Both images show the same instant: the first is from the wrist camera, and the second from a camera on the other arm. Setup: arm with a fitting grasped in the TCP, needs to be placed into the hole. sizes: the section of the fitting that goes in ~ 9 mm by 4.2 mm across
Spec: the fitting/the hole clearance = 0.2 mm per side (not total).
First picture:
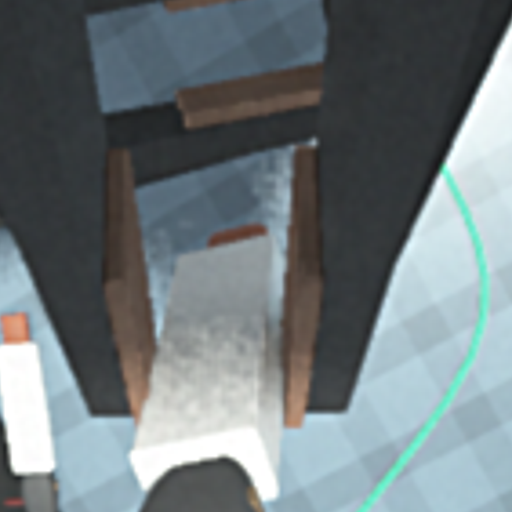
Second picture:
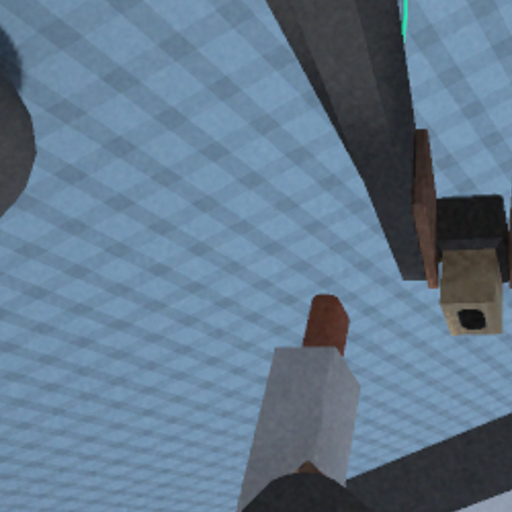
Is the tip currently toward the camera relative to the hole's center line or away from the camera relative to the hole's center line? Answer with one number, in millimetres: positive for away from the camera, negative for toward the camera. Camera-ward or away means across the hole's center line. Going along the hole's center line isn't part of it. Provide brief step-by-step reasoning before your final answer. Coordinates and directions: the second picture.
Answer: The second picture: tip at (331, 308), hole at (472, 319)
The first picture: tip at (239, 239), hole at (400, 43)
Let g be the gap along the axis, d the offset away from the second picture's camera, and s the offset to the right in the second picture
s ≈ -24.4 mm
In the second picture it looks -1.2 mm out along the axis: 0.91 g + 0.4 d + 0.04 s = -1.2
In the first picture it looks -31.8 mm across the axis (right is positive): 0.9 d + 0.44 s = -31.8
Solving: g = 10.0 mm, d = -23.4 mm
Answer: -23.4
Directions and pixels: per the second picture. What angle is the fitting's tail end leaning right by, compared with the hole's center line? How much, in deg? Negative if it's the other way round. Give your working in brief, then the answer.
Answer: Tip at (331, 308)
20 mm back along its center line: (307, 430)
If it were straight, that would be at (315, 434)
The difference has a component of 7.2 px left
At about 7.11 px/mm, that's 7.2 / 7.11 = 1.0 mm
Its tail end leans asin(1.0 / 20) = 3° that way, so its tip points right
Answer: -3
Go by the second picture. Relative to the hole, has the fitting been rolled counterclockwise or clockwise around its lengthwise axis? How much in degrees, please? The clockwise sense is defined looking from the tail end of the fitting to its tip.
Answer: counterclockwise, 1°
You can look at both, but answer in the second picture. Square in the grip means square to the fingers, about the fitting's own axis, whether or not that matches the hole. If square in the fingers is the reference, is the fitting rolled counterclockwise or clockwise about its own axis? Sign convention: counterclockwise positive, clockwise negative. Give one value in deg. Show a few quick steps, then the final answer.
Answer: Across its tip, its midline runs from (319, 308) to (344, 308)
Square in the fingers, that would run from (318, 306) to (344, 309)
So it's rolled about 16° counterclockwise
Answer: 16
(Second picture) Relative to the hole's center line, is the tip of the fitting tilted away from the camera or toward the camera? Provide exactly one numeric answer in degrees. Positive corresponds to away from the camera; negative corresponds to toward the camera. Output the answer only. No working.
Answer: 5
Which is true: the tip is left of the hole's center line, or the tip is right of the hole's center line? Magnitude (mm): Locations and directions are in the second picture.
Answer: left, 24.4 mm
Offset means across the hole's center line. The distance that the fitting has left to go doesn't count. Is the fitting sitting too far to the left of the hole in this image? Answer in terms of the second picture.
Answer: Yes
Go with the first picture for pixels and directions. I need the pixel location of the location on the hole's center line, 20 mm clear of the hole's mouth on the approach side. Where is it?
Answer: (420, 86)
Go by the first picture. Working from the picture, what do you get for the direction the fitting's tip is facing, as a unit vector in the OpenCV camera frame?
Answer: [0.08, -0.54, 0.84]
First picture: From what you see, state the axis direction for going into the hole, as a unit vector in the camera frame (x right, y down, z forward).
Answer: [-0.01, -0.50, 0.87]
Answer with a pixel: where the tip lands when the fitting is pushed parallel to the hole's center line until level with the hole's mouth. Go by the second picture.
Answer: (338, 252)
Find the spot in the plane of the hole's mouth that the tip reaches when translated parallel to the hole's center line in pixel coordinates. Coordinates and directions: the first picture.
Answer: (238, 212)
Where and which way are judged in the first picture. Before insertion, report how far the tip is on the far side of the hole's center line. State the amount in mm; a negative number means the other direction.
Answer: 19.2
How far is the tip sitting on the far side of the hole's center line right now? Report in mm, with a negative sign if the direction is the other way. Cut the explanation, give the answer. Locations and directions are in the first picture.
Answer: 19.2
